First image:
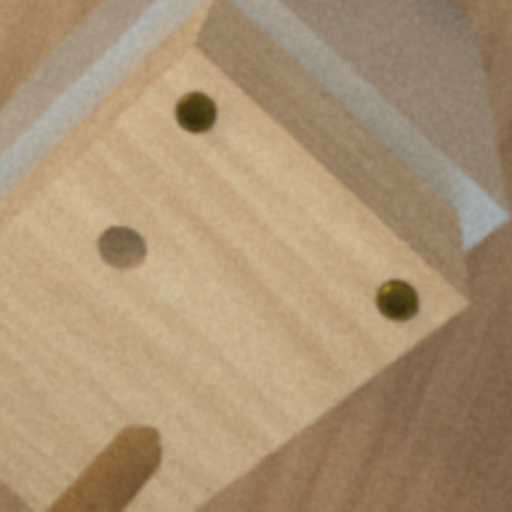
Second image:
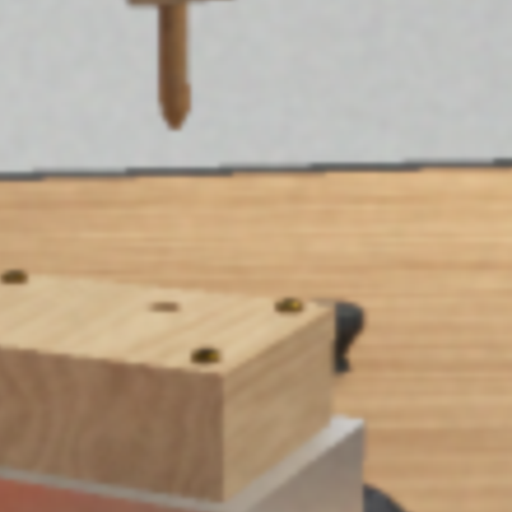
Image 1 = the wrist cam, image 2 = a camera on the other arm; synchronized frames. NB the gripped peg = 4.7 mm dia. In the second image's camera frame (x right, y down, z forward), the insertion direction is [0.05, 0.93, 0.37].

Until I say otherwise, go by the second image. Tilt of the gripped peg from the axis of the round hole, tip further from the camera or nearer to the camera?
Nearer

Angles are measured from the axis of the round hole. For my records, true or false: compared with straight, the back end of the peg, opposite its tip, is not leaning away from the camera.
False

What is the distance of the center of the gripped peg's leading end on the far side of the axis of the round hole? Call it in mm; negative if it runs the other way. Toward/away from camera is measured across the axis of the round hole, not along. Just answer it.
-9.2

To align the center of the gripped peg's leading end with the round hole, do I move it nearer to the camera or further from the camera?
Further

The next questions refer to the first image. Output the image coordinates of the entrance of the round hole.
(122, 247)

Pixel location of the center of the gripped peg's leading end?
(153, 433)

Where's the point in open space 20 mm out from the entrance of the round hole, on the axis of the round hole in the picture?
(82, 348)

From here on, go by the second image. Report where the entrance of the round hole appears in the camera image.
(164, 307)

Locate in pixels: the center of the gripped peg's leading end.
(175, 130)

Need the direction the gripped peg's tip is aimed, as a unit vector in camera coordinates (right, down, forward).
[0.03, 1.00, 0.07]

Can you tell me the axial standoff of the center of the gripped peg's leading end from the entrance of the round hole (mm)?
30.3 mm

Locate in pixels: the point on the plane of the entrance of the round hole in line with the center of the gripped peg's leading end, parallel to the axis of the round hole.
(175, 321)

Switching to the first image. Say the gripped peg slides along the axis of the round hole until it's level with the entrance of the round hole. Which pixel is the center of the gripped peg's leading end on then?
(200, 261)
